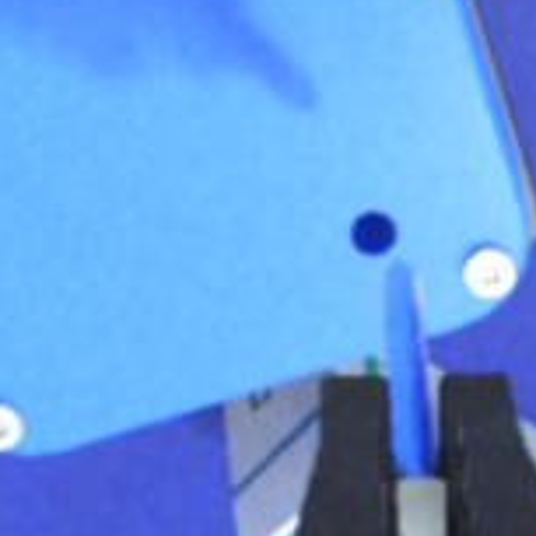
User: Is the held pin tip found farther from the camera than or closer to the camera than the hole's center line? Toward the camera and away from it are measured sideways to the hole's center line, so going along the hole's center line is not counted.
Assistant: Closer
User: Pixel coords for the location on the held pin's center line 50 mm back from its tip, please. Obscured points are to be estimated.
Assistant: [418, 505]
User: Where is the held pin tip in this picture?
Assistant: [398, 261]
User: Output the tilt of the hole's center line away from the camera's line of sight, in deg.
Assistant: 20°
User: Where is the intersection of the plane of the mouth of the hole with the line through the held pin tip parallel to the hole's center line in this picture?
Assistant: [391, 174]
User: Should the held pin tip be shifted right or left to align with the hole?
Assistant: Left
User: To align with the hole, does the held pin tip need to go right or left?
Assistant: Left
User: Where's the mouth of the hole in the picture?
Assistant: [373, 233]
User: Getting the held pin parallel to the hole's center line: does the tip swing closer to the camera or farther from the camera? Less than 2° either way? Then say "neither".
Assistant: neither
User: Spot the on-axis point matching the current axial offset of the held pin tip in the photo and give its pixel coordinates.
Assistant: [379, 324]
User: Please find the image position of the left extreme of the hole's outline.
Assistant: [349, 235]
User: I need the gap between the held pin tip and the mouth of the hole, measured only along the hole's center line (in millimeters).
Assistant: 24 mm
